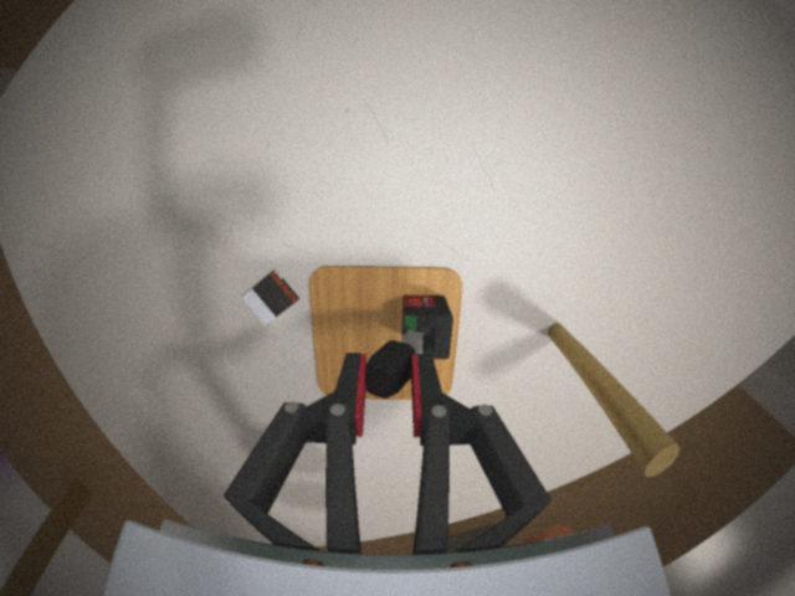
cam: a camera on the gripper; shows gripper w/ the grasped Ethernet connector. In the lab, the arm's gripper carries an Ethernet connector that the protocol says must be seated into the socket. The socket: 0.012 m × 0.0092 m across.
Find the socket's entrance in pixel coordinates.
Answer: [427, 338]
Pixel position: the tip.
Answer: [416, 342]
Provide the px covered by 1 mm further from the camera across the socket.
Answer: 1.8
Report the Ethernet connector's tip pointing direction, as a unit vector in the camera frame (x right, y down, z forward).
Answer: [0.45, -0.31, 0.83]
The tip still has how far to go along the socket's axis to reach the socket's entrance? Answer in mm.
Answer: 11.1 mm
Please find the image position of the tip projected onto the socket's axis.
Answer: [430, 349]
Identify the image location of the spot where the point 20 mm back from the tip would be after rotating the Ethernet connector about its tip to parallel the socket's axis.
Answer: [419, 367]
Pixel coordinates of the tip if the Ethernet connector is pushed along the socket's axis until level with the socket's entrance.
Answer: [414, 331]
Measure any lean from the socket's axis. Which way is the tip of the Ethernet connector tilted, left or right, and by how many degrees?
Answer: Right, 27 degrees
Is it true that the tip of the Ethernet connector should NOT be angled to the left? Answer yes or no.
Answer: no
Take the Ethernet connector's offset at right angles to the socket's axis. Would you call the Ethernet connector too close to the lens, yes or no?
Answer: Yes
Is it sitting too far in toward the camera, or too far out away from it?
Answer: Too far in toward the camera
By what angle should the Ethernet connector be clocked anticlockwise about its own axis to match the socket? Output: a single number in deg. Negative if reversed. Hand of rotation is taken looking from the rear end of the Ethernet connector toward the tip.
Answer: 0
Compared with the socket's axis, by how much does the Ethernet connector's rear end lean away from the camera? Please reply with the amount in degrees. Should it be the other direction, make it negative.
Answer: -6
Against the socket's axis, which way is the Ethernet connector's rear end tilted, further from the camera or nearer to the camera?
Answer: nearer
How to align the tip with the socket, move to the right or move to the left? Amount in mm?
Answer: 5.7 mm right
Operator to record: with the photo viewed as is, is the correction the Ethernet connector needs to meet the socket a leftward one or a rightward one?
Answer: Rightward
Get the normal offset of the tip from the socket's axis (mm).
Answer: 7.4
